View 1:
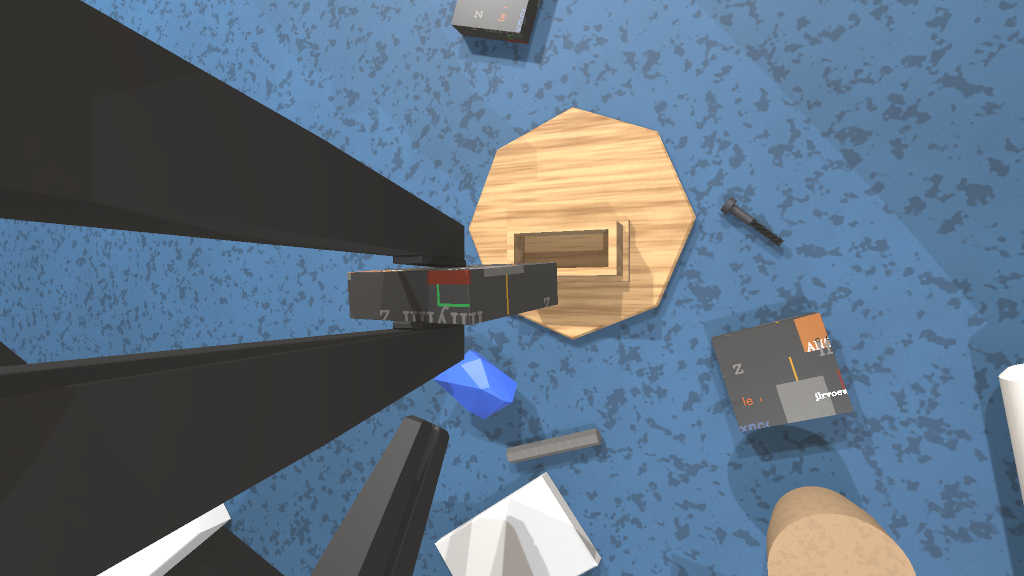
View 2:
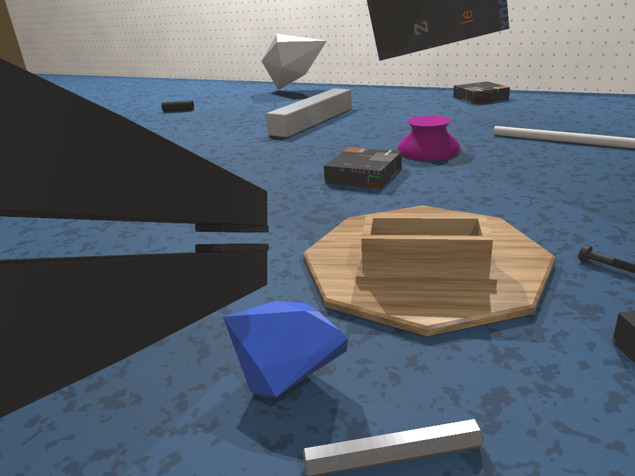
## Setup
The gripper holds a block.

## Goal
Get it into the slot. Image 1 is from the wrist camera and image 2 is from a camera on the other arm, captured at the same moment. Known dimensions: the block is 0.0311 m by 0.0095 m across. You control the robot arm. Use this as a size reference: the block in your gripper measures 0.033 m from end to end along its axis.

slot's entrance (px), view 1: [559, 249]
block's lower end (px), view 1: [500, 283]
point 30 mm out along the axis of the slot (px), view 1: [530, 241]
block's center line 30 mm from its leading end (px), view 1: [413, 295]
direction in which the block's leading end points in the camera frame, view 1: [0.54, -0.09, 0.84]
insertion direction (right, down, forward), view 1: [0.37, 0.00, 0.93]
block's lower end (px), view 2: [441, 41]
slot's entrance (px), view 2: [424, 226]
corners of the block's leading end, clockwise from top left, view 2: [381, 52], [503, 21], [509, 28], [379, 61]
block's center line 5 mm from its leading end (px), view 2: [438, 20]
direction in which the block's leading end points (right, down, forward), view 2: [0.27, 0.84, 0.48]
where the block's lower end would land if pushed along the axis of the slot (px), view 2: [434, 244]
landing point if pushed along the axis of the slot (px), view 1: [566, 286]
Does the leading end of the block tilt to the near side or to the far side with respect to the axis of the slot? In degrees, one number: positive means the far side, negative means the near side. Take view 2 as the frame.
6
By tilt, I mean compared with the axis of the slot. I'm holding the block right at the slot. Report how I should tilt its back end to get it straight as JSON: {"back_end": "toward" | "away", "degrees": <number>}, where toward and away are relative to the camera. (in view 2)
{"back_end": "away", "degrees": 6}
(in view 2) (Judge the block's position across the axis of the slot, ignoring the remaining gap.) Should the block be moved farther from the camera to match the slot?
Yes
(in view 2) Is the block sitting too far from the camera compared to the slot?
No
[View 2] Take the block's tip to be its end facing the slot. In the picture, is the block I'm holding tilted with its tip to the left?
No
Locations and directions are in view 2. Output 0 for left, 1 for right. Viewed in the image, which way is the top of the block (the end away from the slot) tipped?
0
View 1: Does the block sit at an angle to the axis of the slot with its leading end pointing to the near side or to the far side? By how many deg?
near side, 10°
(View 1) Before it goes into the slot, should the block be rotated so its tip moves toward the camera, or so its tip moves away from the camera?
It should be rotated so its tip moves away from the camera.
